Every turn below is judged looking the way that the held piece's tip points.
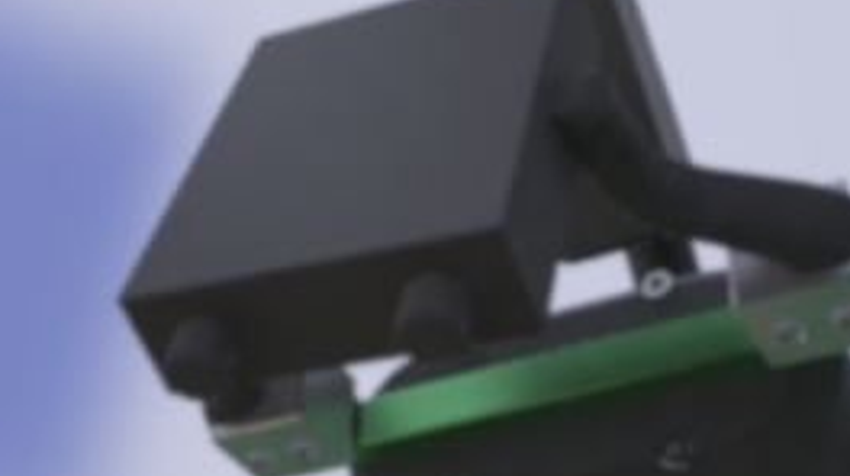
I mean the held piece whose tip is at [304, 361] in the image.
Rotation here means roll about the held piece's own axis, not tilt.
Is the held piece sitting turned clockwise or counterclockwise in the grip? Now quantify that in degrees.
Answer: counterclockwise, 5.4°
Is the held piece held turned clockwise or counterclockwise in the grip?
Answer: counterclockwise
